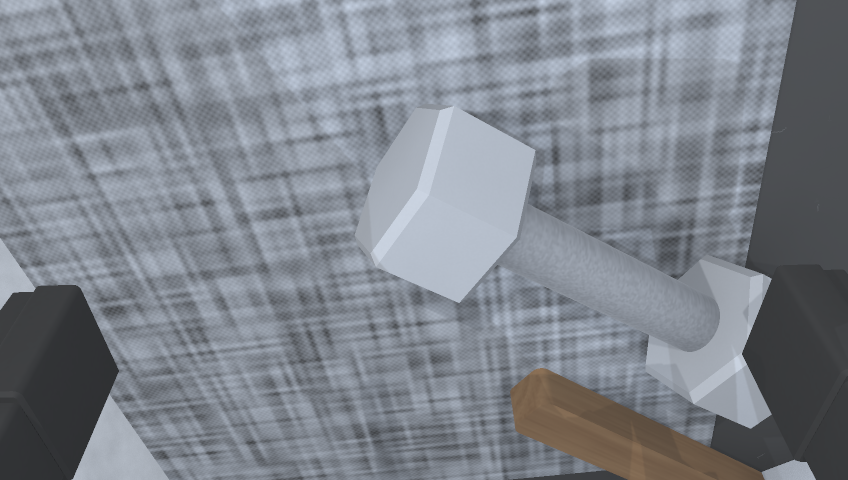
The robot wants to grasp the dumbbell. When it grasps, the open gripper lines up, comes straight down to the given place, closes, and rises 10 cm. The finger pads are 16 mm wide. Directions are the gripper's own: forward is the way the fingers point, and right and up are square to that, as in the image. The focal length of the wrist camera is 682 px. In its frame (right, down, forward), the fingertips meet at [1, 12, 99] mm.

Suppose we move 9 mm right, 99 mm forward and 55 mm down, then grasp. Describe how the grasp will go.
It slips out of the fingers as they lift.

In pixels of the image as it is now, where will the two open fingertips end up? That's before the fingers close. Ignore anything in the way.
[302, 219] and [609, 210]

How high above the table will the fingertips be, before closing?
47 mm

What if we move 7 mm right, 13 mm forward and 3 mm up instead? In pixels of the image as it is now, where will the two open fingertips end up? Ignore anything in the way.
[169, 255] and [771, 238]
